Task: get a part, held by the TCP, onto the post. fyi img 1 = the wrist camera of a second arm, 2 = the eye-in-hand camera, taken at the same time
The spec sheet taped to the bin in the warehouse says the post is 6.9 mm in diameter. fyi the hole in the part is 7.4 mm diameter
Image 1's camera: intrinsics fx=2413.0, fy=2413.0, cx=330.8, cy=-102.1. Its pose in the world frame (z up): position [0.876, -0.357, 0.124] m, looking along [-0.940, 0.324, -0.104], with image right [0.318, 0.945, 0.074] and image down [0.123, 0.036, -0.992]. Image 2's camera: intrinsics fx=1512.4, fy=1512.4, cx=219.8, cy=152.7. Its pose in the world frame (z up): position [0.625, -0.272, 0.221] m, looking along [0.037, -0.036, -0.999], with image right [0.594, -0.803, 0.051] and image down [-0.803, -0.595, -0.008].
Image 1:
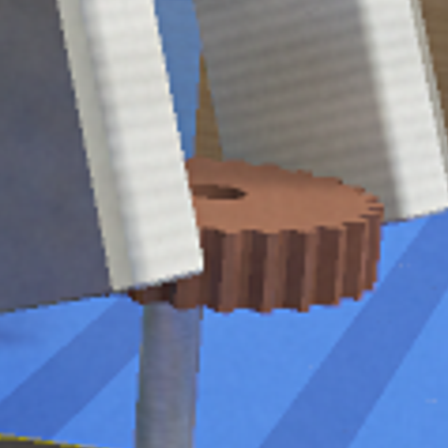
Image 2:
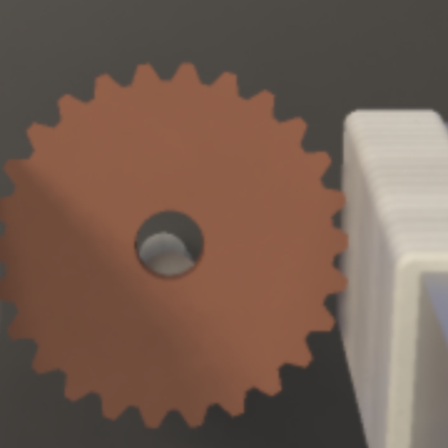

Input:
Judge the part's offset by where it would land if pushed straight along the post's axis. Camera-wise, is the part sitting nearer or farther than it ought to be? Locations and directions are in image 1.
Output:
nearer
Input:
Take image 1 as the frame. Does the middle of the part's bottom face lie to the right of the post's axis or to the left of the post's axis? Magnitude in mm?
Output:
Right, 3.6 mm
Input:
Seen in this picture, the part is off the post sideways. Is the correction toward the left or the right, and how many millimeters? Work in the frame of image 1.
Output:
Toward the left, 3.6 mm
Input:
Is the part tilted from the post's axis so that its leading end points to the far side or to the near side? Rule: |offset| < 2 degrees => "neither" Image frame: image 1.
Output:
neither
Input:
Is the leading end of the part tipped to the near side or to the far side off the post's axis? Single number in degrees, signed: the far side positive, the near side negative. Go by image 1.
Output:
-0.7
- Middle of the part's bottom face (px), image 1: (207, 267)
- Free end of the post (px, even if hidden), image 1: (176, 262)
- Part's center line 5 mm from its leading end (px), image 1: (211, 223)
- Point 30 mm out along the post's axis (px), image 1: (193, 3)
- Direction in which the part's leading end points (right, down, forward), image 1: [-0.09, 0.99, 0.09]
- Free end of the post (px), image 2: (168, 282)
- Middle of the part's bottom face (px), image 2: (169, 241)
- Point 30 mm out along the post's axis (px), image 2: (174, 308)
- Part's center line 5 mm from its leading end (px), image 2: (169, 243)
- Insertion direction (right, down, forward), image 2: [-0.05, 0.01, 1.00]
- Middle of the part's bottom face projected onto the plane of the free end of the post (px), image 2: (169, 241)
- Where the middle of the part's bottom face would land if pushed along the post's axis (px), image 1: (207, 271)
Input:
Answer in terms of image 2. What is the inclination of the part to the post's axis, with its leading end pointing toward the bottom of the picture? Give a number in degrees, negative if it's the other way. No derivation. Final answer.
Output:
+0.1
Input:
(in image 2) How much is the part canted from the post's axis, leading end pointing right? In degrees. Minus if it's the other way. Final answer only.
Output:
+1.0
